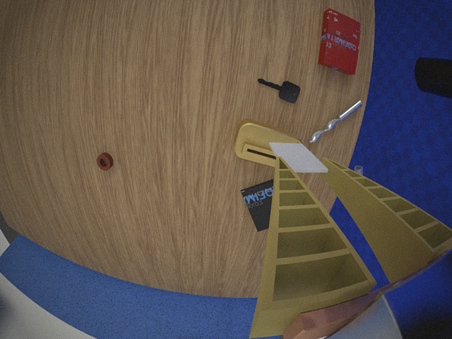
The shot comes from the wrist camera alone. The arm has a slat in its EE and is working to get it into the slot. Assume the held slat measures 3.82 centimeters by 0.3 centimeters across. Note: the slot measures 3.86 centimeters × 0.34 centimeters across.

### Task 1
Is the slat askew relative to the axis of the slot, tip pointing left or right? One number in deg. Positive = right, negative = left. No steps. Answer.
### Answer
+1.0
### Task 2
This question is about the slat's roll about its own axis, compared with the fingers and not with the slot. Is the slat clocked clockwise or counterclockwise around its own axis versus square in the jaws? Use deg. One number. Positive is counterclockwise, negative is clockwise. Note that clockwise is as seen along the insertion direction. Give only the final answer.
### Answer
0.0
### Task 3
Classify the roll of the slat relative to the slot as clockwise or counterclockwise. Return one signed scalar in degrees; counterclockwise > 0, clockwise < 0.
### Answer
+15.3
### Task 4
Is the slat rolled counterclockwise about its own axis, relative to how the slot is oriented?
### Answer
Yes
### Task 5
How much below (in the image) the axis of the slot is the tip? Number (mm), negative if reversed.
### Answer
-17
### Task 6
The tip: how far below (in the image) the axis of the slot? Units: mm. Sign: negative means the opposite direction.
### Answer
-17
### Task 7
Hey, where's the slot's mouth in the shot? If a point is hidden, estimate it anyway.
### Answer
(263, 154)
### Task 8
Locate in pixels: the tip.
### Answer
(285, 144)
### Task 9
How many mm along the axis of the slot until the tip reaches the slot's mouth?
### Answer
Hard to tell at this size: roughly 0 to 15 mm. A closer look would settle it.
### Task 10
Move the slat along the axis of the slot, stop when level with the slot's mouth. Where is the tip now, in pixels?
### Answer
(282, 141)
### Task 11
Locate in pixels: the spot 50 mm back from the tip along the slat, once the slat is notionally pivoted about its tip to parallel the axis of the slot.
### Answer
(301, 162)
